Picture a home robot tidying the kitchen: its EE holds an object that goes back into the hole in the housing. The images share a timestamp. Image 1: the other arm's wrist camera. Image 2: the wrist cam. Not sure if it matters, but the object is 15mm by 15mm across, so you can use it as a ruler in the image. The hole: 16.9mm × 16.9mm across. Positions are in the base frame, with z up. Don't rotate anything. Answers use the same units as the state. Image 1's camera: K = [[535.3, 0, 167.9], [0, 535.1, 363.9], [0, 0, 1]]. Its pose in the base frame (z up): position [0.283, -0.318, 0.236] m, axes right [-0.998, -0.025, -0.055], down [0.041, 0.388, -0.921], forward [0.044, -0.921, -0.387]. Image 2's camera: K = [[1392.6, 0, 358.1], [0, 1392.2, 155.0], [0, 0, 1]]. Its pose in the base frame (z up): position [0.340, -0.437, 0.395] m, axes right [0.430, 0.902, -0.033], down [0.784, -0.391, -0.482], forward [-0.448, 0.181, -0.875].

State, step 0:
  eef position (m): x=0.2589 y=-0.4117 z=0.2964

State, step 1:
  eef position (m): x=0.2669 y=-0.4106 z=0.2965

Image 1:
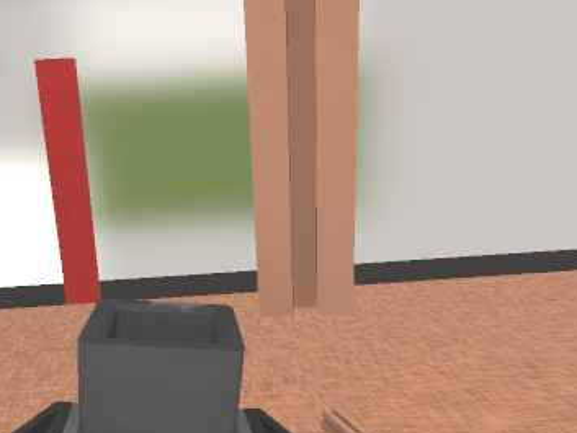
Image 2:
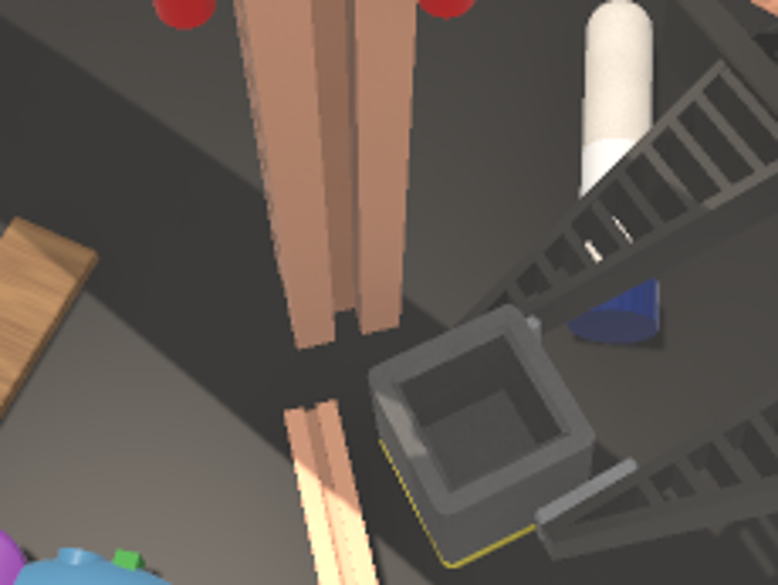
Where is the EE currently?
x=0.2669 y=-0.4106 z=0.2965
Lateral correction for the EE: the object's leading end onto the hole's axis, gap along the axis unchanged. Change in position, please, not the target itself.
x=0.0247 y=0.0102 z=0.0026
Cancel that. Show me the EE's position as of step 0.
x=0.2589 y=-0.4117 z=0.2964
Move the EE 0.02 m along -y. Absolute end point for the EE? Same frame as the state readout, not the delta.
x=0.2669 y=-0.4306 z=0.2965
